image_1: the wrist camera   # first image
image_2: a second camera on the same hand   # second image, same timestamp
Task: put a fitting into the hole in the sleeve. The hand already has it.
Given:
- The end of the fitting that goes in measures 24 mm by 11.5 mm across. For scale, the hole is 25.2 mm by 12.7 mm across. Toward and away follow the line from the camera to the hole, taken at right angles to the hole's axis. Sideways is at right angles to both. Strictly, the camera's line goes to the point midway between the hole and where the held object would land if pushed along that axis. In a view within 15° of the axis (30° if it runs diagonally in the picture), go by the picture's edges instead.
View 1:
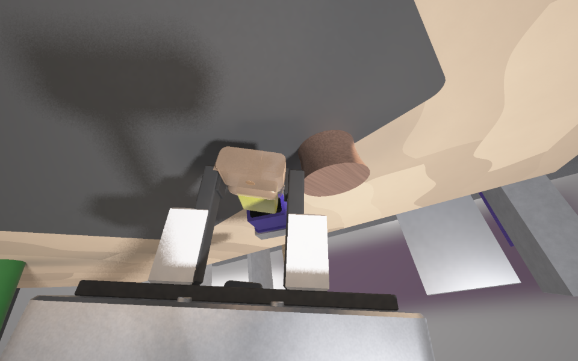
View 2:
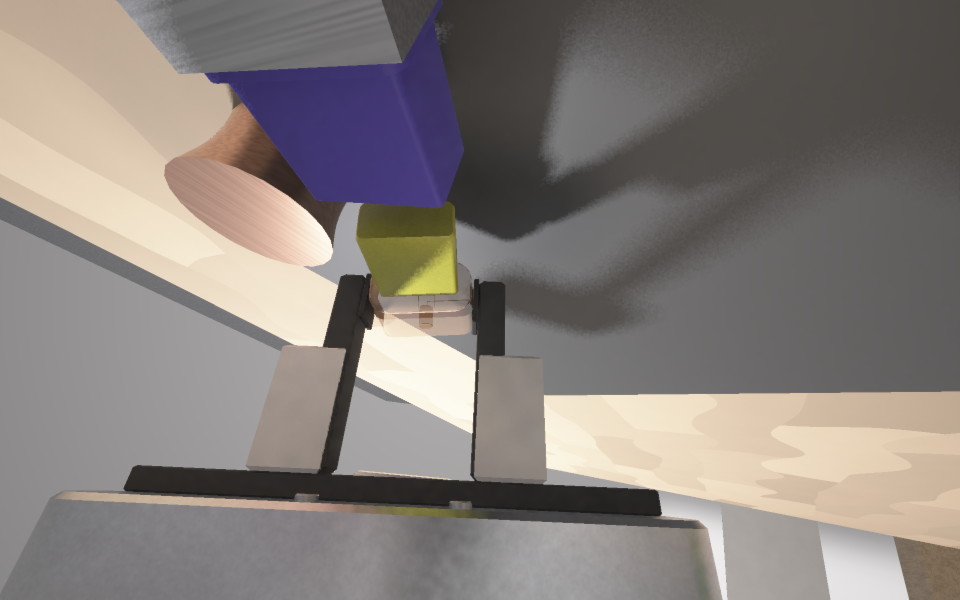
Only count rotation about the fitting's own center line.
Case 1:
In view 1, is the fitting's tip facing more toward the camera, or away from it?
away

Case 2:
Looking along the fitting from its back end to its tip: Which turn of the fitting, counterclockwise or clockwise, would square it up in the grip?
counterclockwise

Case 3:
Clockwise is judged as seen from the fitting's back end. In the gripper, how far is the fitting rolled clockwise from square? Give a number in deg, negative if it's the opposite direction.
5.6
